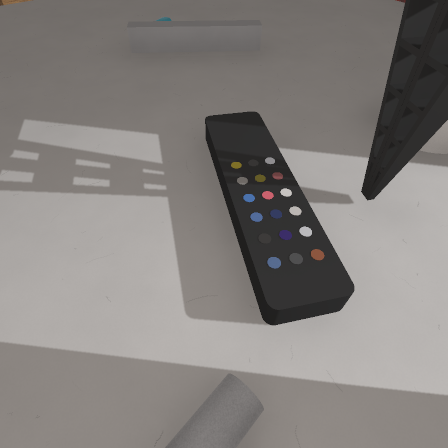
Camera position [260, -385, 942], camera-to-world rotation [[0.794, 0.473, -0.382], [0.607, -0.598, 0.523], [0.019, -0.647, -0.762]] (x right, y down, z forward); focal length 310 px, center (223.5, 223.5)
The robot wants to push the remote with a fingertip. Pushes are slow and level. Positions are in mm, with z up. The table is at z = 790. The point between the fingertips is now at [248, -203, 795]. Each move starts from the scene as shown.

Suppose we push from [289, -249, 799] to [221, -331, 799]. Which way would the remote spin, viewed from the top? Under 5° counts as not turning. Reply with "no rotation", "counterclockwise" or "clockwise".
clockwise

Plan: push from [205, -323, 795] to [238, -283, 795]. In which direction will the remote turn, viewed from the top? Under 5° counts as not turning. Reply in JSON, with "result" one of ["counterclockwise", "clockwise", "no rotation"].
{"result": "counterclockwise"}

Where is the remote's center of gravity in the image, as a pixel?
[260, 192]

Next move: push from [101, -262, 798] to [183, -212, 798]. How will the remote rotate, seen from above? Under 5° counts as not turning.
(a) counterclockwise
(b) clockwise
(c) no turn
b

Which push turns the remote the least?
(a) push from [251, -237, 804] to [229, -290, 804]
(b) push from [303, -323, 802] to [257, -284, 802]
(b)

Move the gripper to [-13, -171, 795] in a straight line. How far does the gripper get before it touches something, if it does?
About 87 mm

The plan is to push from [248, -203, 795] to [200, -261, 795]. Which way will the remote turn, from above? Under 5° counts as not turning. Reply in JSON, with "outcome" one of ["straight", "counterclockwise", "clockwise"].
{"outcome": "clockwise"}
